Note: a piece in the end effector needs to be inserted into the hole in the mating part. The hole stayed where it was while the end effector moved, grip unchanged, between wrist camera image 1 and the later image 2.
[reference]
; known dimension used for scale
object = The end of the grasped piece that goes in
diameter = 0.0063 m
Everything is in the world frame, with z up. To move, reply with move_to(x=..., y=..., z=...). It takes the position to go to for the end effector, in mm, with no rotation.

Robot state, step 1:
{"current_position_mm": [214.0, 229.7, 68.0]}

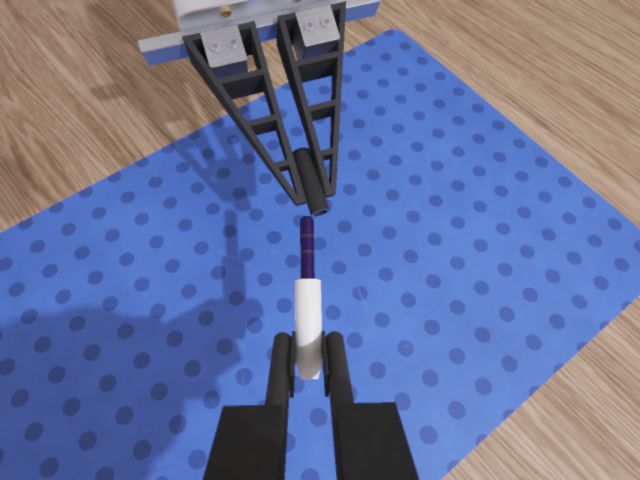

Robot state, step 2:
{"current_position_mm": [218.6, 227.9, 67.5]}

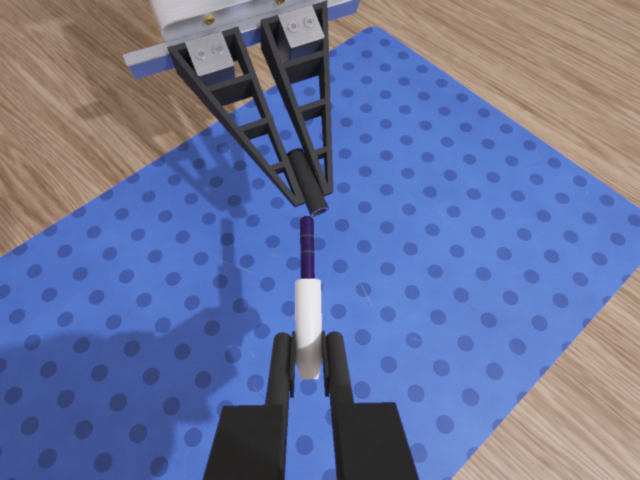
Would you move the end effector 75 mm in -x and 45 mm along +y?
move_to(x=143.6, y=272.9, z=67.5)
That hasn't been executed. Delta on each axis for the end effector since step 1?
[4.6, -1.8, -0.5]
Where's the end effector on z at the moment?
67.5 mm
